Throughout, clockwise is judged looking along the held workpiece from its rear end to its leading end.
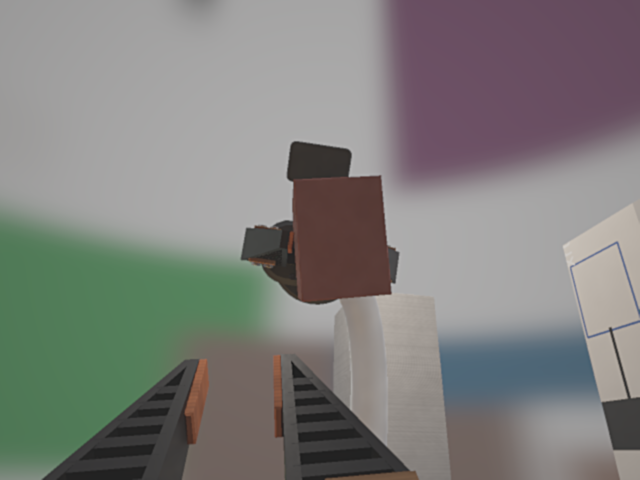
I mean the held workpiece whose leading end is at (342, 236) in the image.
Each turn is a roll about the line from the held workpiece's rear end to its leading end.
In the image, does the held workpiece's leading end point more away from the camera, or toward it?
Toward

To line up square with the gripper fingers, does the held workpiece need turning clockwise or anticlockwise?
Anticlockwise
